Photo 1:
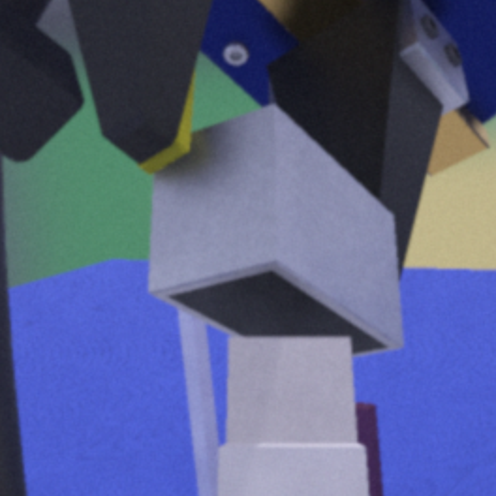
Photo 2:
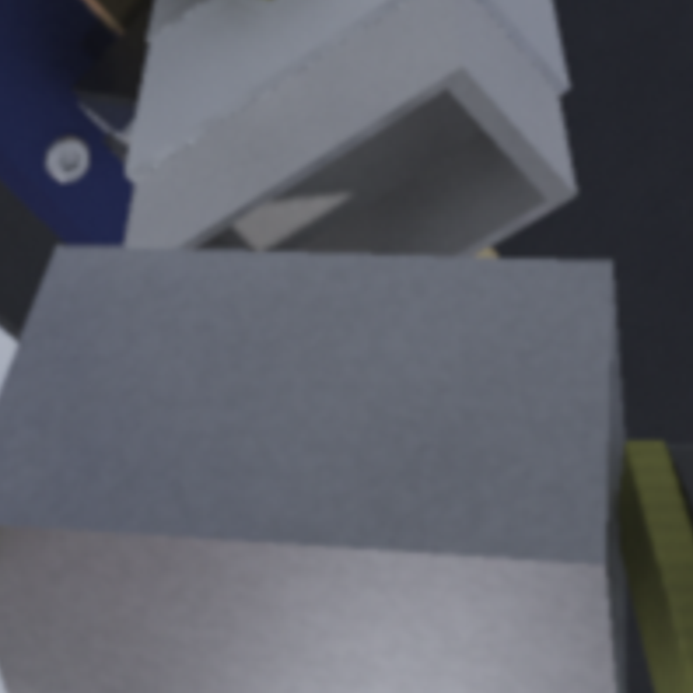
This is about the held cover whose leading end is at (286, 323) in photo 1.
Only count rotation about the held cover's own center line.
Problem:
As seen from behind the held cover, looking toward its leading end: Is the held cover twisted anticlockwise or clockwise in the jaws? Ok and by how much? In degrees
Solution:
anticlockwise, 9°

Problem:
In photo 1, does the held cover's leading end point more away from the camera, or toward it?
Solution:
toward

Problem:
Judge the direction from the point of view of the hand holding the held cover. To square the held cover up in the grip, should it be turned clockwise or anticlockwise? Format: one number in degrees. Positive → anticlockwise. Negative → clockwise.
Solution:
-9
